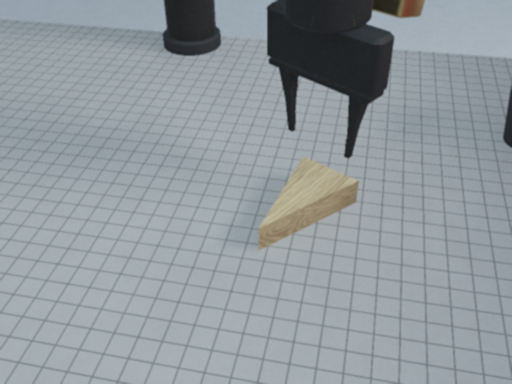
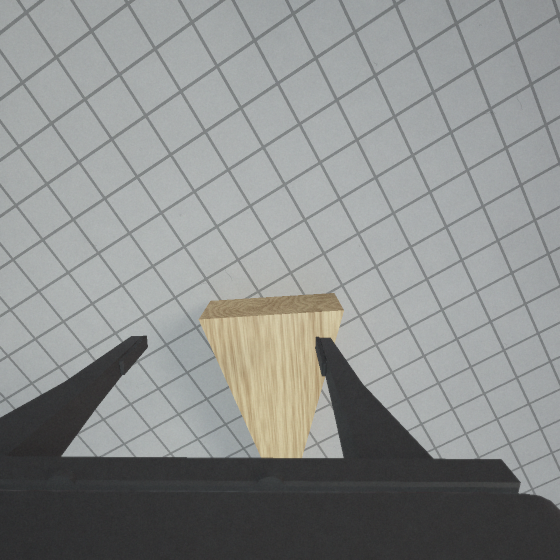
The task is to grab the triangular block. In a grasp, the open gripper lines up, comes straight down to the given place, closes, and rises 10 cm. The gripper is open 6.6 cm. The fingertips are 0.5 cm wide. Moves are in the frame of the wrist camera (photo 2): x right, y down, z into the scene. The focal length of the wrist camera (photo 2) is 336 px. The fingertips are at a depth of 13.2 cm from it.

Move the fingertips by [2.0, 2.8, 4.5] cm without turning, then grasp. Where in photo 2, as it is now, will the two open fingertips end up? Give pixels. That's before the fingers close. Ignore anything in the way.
[219, 378] and [344, 379]

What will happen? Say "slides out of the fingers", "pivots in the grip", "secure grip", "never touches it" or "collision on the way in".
secure grip
